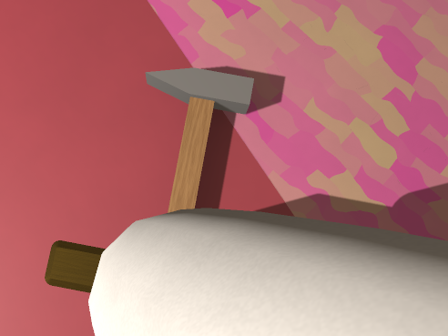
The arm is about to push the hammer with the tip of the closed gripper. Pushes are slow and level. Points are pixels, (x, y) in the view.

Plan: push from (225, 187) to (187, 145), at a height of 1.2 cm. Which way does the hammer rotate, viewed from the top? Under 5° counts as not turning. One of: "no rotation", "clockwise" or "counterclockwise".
clockwise
